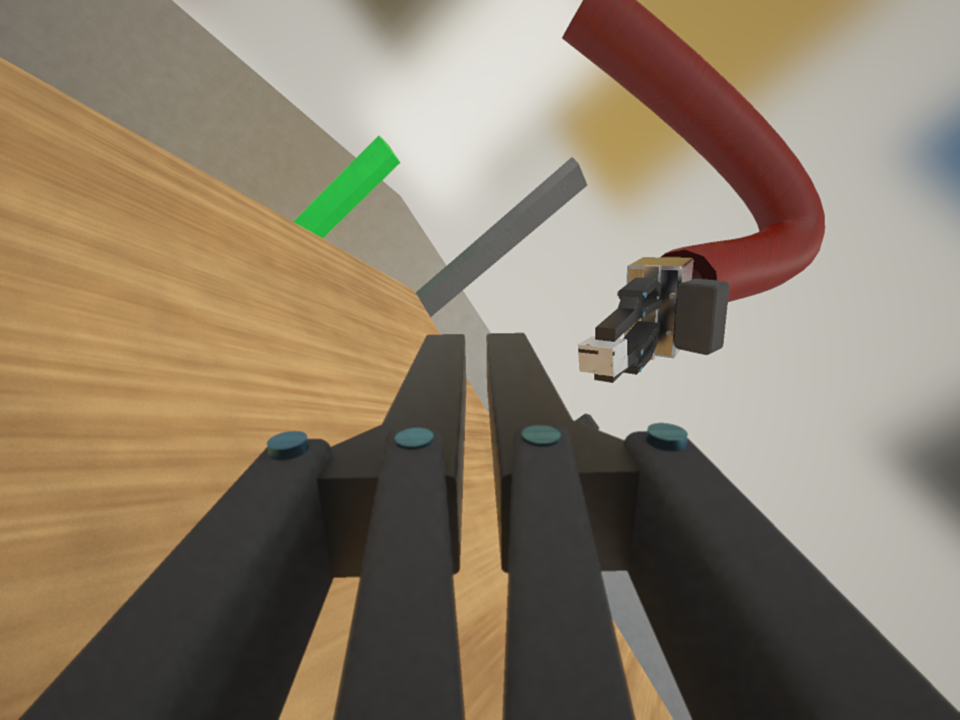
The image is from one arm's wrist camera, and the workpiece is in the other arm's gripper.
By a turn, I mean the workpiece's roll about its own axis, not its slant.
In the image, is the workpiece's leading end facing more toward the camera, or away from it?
toward

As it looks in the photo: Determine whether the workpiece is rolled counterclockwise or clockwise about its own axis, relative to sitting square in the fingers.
counterclockwise
